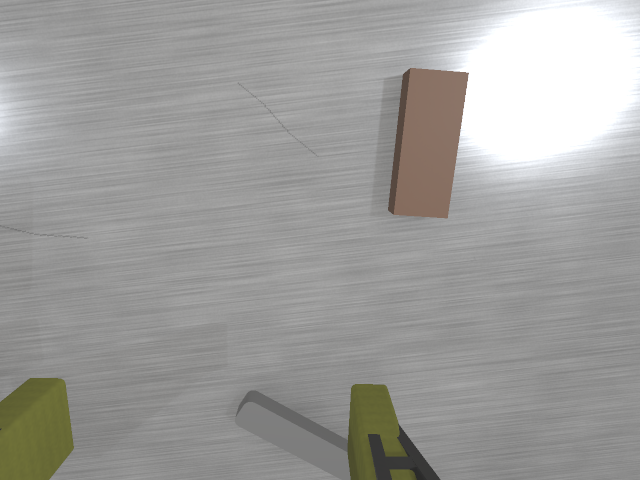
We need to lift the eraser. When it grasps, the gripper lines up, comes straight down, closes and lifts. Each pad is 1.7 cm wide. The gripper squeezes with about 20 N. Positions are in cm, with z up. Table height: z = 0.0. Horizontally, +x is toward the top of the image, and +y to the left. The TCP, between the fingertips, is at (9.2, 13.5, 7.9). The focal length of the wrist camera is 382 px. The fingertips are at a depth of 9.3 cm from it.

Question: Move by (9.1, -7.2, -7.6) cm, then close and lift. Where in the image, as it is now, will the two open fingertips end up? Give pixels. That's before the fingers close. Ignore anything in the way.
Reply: (347, 72) and (518, 79)

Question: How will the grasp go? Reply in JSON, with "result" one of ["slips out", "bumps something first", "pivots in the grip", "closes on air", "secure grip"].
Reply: {"result": "secure grip"}
